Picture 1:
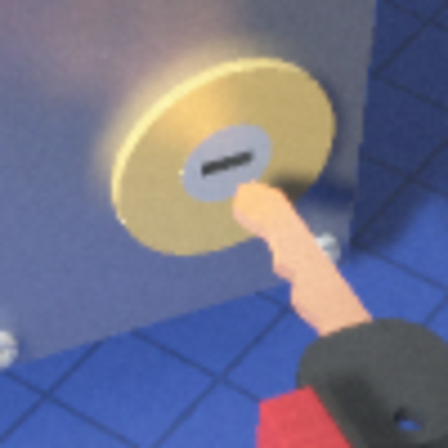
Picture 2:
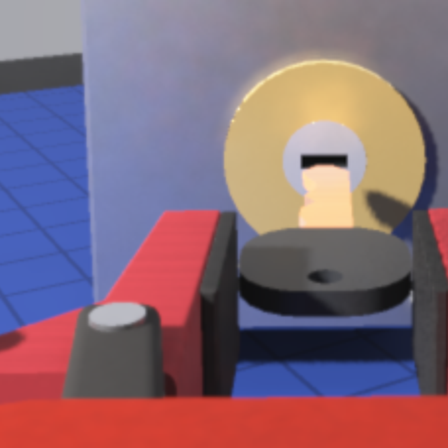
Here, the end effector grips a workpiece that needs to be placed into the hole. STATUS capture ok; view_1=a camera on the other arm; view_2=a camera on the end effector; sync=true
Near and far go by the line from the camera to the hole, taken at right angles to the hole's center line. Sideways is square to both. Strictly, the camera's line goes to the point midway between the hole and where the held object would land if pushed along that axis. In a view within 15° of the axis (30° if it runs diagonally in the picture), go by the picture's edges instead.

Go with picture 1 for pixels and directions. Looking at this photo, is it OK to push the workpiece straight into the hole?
Yes. It's lined up and straight, so slide it straight in.
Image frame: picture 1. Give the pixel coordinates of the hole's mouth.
(227, 163)
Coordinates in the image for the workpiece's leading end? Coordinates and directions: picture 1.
(245, 189)
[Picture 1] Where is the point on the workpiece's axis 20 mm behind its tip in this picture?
(316, 291)
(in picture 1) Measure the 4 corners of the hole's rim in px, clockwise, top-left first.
(202, 164), (252, 149), (251, 162), (201, 176)
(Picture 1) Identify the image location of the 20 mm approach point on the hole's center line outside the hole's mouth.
(296, 262)
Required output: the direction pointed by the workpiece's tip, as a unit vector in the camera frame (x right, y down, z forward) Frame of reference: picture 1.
[-0.39, -0.58, 0.71]
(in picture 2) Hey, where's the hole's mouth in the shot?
(324, 161)
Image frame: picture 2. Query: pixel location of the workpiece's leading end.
(324, 172)
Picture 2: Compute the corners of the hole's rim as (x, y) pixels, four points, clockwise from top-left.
(300, 154), (348, 154), (348, 168), (301, 168)
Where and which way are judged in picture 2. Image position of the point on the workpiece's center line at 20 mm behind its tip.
(324, 216)
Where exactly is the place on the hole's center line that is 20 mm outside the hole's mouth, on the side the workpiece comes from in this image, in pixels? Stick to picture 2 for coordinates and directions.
(324, 202)
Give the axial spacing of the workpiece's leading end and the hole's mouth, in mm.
5.4
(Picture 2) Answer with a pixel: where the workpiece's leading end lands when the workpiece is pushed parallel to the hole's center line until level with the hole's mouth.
(324, 161)
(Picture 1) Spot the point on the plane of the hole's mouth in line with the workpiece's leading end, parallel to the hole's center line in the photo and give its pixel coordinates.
(227, 163)
